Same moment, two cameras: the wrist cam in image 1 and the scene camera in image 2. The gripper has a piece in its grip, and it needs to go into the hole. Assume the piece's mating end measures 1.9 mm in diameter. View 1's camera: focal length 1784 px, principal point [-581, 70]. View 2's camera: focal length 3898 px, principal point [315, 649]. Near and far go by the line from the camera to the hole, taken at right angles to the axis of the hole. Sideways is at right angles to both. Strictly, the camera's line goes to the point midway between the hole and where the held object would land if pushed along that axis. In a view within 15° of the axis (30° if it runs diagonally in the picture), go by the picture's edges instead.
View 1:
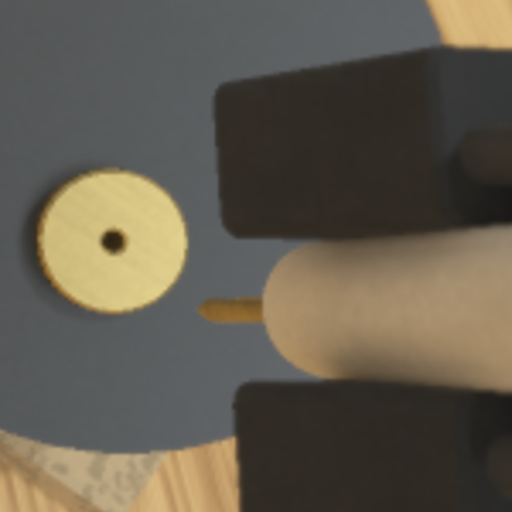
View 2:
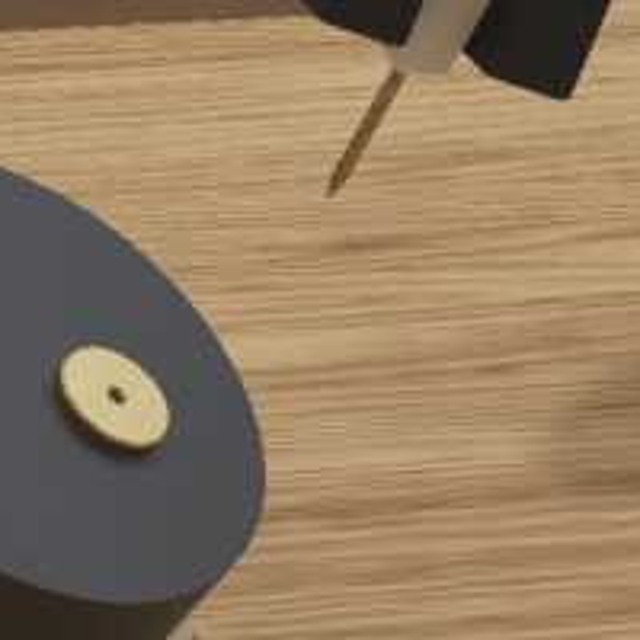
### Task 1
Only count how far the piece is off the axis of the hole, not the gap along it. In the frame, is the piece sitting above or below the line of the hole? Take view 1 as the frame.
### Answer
Below
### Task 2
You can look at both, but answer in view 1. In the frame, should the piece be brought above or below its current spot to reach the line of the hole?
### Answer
Above
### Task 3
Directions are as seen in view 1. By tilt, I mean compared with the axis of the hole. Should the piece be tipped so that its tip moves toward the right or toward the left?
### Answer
Its tip should move toward the right.
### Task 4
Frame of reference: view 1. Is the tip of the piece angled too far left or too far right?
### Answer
Too far left
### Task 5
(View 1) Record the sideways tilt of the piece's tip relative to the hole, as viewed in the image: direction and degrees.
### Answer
Left, 8°
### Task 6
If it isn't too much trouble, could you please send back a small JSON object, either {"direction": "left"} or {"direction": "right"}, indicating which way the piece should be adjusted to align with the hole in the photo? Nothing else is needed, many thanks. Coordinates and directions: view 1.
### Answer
{"direction": "right"}
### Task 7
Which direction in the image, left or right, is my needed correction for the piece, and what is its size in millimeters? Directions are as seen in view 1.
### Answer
Right, 3 mm
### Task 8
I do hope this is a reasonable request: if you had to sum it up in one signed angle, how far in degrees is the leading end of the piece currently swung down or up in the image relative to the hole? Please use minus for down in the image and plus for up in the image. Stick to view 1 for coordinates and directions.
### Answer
-6°
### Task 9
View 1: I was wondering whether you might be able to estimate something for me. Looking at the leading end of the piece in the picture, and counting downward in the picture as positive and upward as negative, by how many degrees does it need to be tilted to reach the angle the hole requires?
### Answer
-6°
